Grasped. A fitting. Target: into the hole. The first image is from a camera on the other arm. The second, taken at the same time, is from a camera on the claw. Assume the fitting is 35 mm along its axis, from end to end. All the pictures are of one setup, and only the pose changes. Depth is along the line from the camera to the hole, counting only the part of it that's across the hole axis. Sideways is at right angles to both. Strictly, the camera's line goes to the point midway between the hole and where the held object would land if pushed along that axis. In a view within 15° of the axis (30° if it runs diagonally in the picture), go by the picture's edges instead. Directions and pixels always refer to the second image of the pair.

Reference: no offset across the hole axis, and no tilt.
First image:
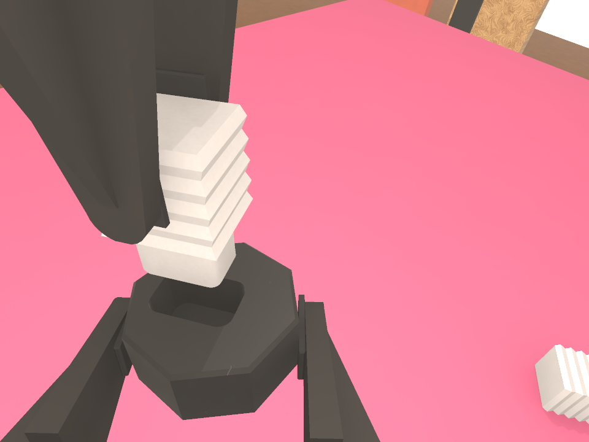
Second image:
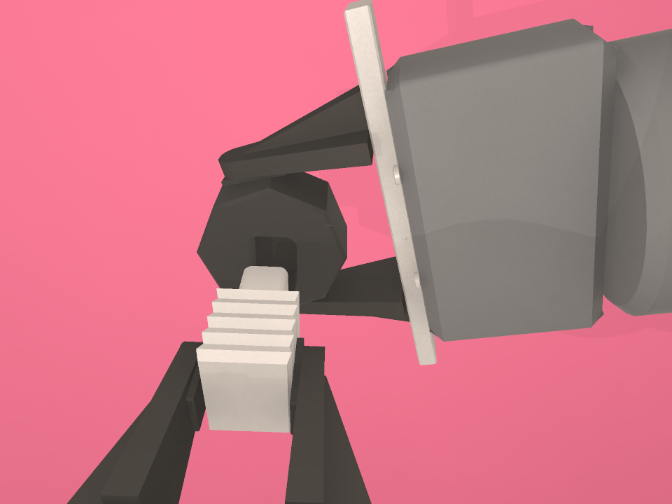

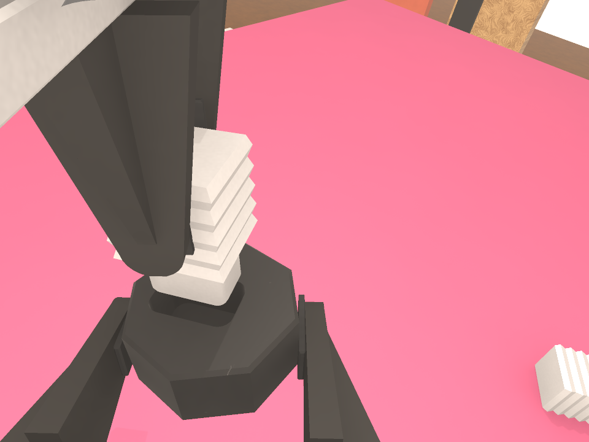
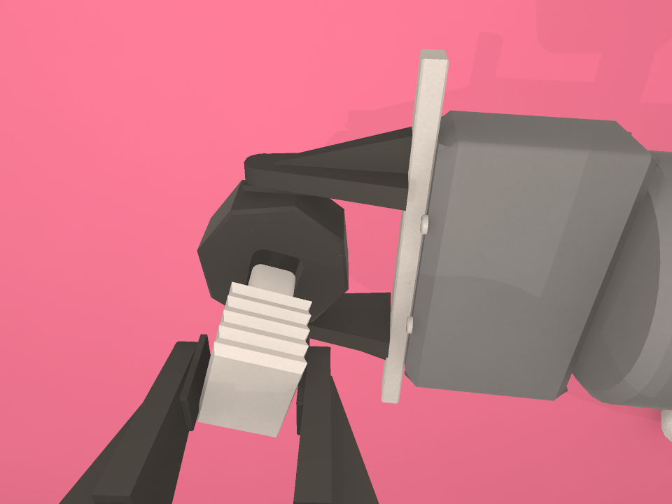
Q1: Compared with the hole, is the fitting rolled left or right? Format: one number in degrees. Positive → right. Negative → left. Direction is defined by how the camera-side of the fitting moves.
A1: 0
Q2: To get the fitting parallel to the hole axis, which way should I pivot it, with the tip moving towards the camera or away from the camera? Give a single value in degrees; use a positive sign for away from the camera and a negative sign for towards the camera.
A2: 0
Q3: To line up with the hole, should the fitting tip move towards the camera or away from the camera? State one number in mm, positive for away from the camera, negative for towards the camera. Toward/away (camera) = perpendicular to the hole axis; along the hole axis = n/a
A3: 0.6
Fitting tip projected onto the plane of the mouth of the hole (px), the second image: (270, 281)

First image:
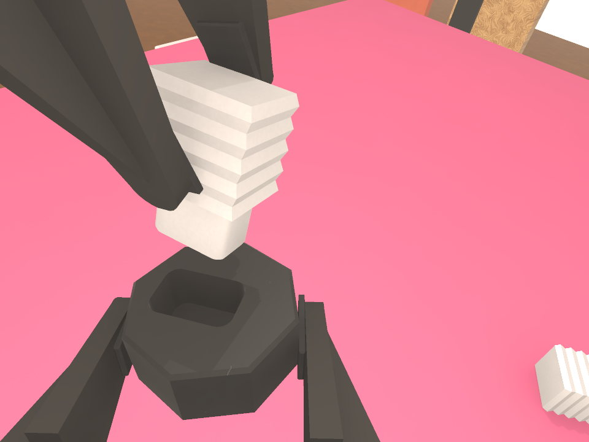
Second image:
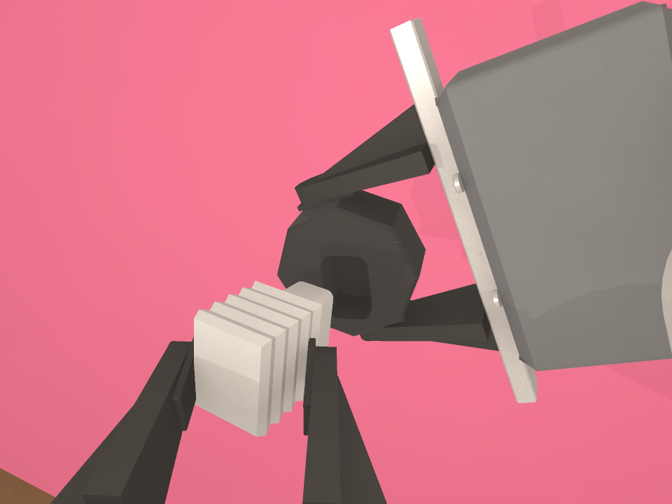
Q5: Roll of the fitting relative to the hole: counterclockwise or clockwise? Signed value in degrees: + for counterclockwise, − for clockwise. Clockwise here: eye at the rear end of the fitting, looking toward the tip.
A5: -11
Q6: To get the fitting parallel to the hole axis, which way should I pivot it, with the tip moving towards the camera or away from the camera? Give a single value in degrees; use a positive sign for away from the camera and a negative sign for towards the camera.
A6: -2
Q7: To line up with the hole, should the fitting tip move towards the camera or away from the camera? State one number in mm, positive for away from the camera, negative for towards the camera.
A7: -2.7
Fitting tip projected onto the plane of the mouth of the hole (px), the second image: (328, 287)

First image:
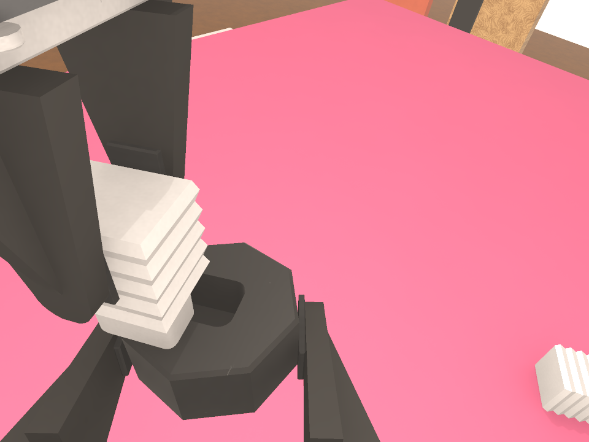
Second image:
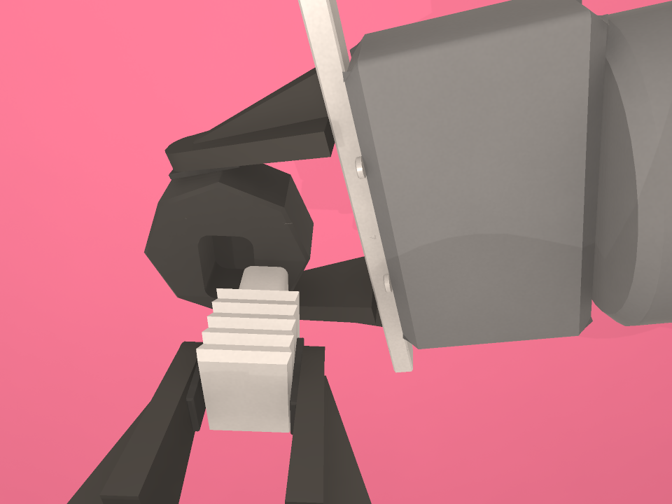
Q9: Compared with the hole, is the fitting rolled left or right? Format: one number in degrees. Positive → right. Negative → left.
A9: 0
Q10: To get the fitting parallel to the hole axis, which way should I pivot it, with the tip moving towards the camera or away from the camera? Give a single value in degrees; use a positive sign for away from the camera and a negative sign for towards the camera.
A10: -1
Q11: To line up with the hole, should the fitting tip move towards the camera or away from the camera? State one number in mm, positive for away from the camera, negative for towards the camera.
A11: -4.5
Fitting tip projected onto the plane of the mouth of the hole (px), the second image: (267, 291)

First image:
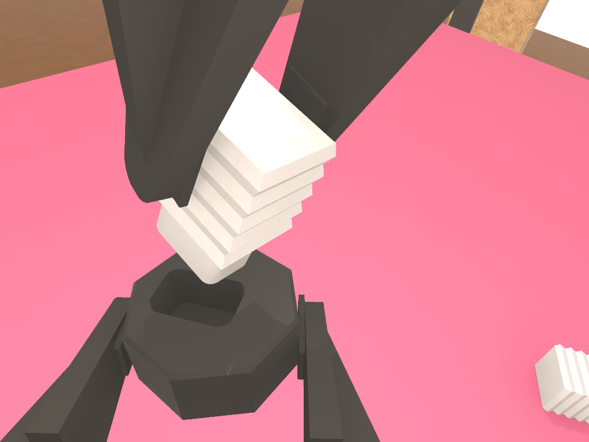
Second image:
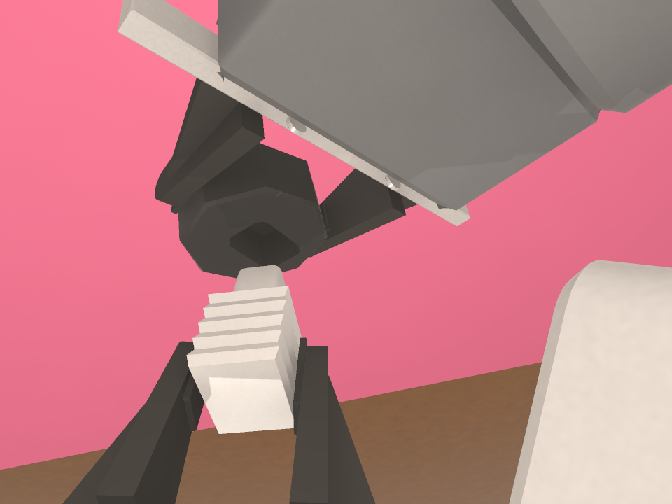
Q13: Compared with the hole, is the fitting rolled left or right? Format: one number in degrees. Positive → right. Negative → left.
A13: 25
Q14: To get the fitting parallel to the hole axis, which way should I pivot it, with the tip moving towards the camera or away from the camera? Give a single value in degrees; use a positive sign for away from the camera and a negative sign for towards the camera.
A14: -20
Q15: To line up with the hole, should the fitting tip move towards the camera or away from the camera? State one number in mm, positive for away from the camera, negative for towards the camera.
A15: 3.0
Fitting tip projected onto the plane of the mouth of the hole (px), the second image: (258, 240)
